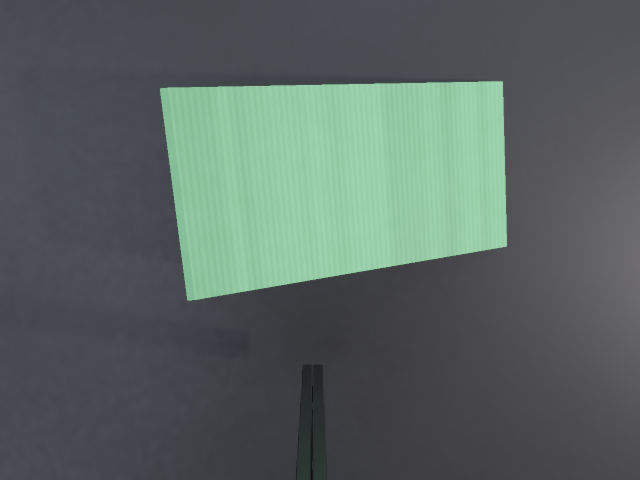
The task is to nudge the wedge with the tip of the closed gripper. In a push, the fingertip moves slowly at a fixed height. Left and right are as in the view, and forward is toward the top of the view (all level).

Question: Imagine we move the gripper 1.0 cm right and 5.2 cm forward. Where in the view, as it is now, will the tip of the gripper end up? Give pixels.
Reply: [344, 216]

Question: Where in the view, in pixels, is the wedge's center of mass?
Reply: [312, 183]

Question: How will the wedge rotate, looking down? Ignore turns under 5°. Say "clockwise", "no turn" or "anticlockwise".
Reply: anticlockwise
